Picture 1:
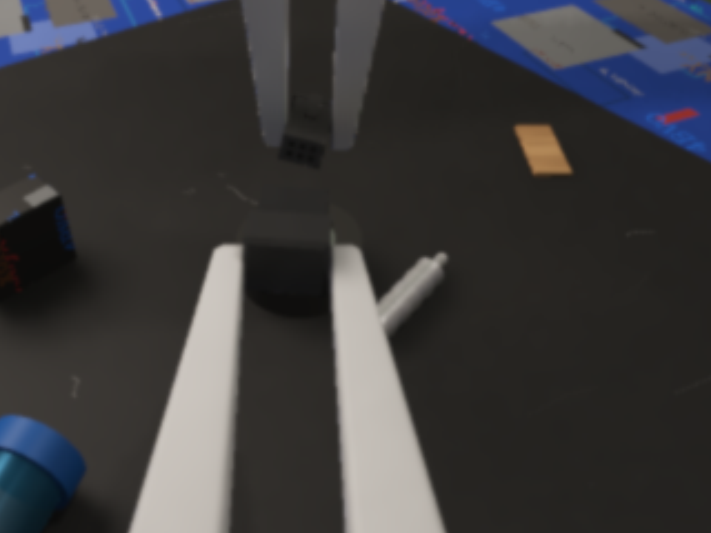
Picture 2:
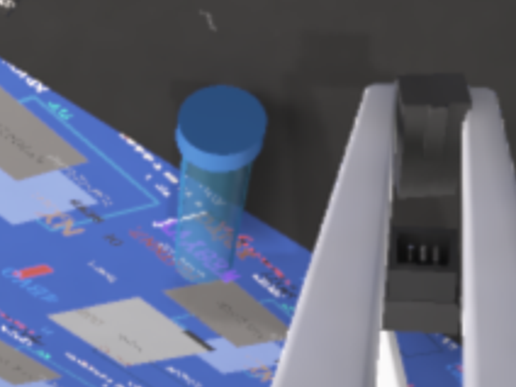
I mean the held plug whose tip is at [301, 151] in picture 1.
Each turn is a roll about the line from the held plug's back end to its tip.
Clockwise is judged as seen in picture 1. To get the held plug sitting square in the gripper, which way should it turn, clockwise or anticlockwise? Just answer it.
Anticlockwise
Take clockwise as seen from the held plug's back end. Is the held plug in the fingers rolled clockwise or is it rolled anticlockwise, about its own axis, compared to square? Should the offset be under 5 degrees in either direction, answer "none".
Anticlockwise
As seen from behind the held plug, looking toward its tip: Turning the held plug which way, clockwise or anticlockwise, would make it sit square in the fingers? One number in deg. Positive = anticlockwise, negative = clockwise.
-11
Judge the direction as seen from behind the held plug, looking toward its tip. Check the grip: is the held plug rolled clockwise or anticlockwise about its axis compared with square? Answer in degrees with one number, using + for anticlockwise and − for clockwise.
11
